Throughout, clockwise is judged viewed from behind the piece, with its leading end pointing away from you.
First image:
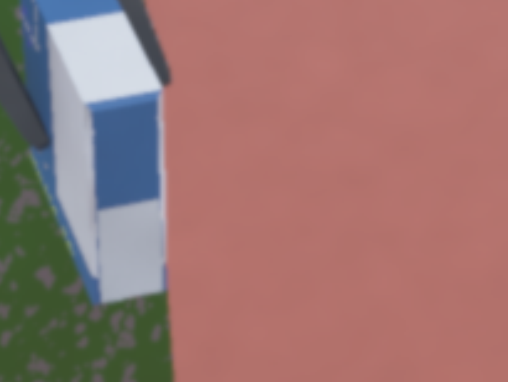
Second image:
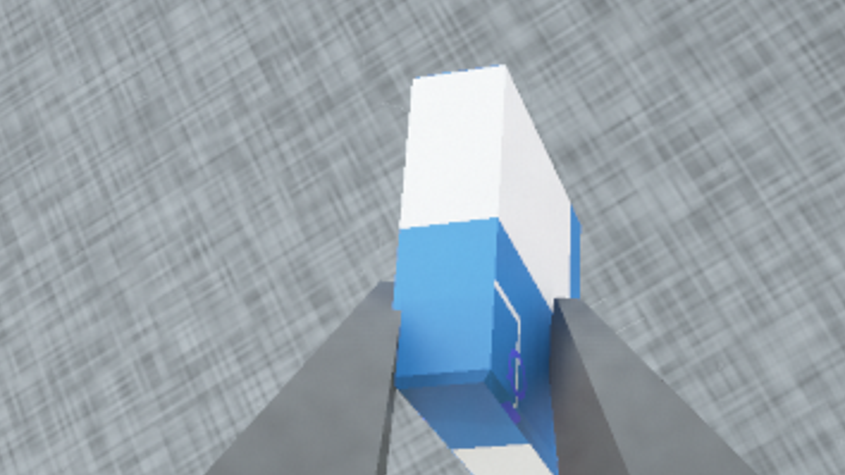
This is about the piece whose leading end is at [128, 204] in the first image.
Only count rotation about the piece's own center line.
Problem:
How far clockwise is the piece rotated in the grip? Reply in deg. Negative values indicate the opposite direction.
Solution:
-22
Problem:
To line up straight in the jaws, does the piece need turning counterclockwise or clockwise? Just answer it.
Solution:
Clockwise
